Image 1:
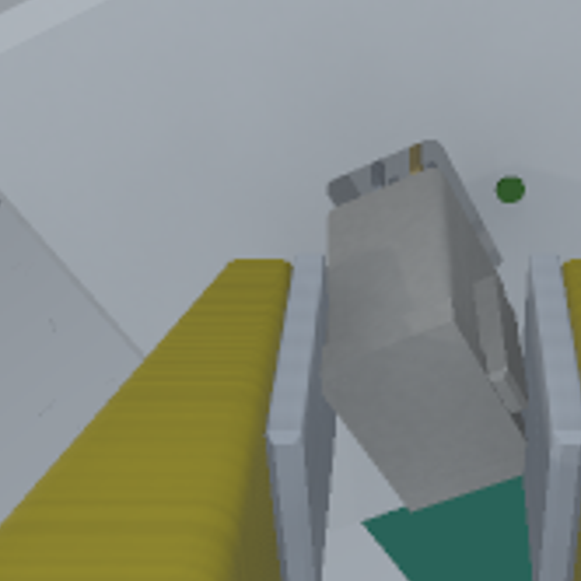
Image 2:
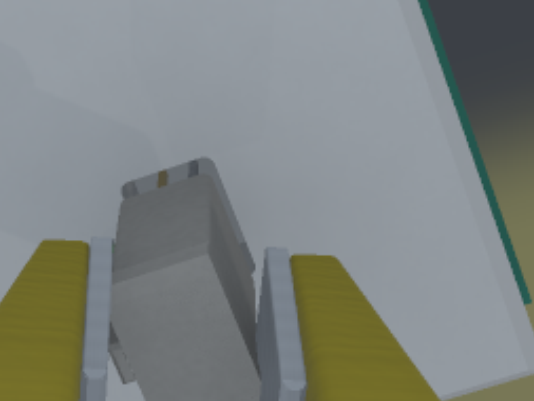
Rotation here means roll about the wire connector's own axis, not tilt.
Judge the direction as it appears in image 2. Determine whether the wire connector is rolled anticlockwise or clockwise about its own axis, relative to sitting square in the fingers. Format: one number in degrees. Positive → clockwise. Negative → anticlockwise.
-25

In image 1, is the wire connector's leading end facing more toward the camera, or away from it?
Away

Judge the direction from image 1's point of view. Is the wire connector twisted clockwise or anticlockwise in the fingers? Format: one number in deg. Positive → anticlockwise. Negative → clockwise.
25
